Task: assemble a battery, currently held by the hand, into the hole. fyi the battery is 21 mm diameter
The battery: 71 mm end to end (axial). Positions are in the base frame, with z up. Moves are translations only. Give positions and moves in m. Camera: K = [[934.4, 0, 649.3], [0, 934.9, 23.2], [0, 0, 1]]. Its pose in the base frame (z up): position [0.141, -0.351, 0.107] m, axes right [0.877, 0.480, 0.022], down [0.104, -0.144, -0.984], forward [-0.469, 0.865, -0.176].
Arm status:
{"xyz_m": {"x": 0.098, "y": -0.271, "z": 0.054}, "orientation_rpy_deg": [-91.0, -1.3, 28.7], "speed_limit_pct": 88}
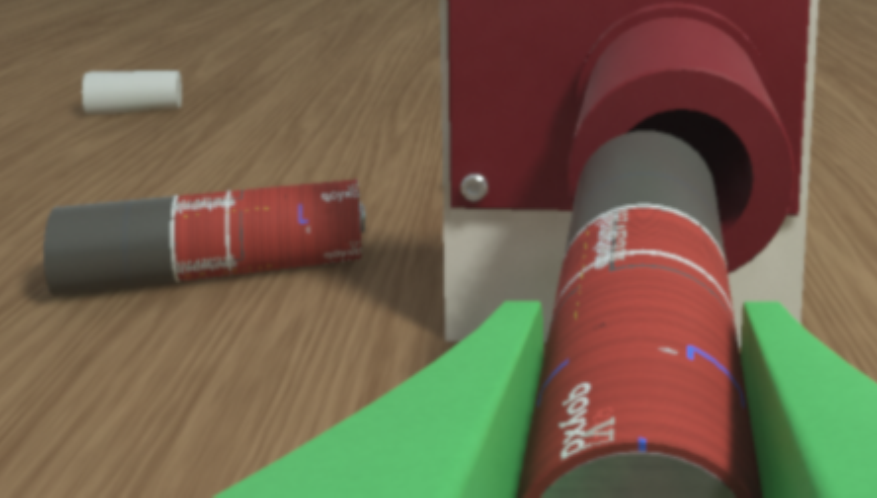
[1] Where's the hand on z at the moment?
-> 0.054

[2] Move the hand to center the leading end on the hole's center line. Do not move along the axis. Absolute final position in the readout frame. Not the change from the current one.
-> {"x": 0.103, "y": -0.268, "z": 0.056}

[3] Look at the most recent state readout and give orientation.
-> [-91.0, -1.3, 28.7]
